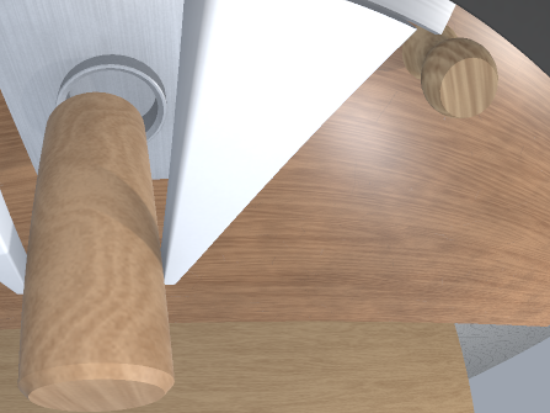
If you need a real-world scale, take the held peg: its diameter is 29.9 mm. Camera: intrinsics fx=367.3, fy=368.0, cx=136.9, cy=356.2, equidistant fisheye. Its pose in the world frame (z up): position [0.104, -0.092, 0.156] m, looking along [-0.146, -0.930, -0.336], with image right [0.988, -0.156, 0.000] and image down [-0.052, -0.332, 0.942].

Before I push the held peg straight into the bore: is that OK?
No. Swing the held peg's rear end 4° to the left, pivoting on its leading end. Move the held peg 4.5 mm to the right and 8.9 mm away from the viewer. Then push it straight in.
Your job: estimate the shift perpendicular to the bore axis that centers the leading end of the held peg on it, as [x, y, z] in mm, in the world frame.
[1.5, -9.9, 0.0]
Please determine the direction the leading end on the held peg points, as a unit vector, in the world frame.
[-0.06, 0.01, -1.00]
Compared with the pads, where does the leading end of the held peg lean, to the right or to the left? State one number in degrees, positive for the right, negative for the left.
0
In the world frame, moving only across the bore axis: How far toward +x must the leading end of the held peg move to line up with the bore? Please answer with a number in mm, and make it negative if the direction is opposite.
1.5
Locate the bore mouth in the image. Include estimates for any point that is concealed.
(110, 112)
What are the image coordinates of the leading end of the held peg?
(95, 129)
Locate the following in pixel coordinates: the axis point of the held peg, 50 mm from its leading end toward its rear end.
(93, 259)
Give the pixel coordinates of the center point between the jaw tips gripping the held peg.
(95, 275)
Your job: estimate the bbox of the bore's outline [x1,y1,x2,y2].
[64, 72, 157, 147]
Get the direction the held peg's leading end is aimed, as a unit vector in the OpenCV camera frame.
[-0.06, -0.94, 0.33]
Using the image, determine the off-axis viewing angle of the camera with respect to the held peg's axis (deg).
35°
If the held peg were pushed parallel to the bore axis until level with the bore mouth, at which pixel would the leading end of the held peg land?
(100, 91)
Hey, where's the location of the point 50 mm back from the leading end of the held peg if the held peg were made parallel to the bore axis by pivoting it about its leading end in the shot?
(80, 260)
